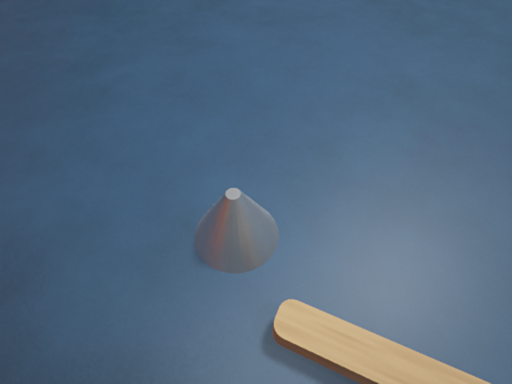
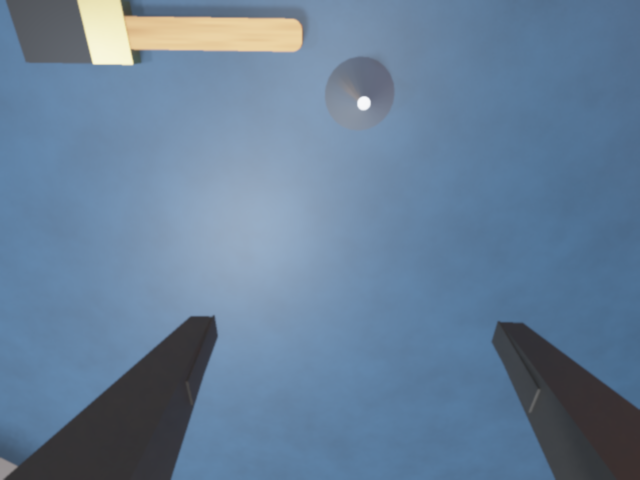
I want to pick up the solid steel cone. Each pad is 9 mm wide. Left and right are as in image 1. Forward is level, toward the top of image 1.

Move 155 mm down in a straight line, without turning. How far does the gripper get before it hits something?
All the way
